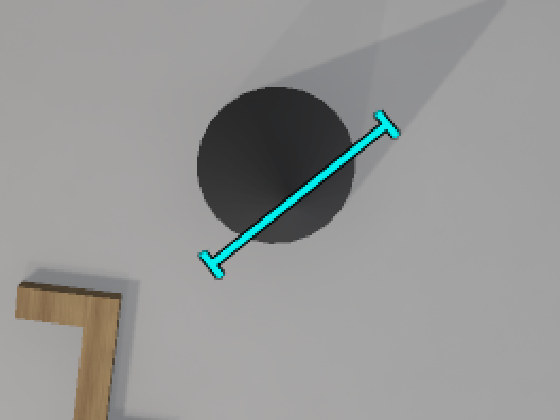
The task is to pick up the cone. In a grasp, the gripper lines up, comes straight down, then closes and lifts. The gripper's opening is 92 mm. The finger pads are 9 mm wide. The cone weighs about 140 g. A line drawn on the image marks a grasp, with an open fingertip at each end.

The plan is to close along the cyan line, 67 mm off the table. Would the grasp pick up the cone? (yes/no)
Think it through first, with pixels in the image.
Open fingertips: (211, 264) and (387, 124)
Way in: clear.
The fingers overlap it by 26 mm from their tips.
Width at the pads: 24 mm
Once gripped, the pads press on it about 25° from head-on.
Weight: about 140 g
Center of mass: (279, 174), 4 mm horizontally from the middle of where it's gripped
The pads can hold that.
Answer: yes
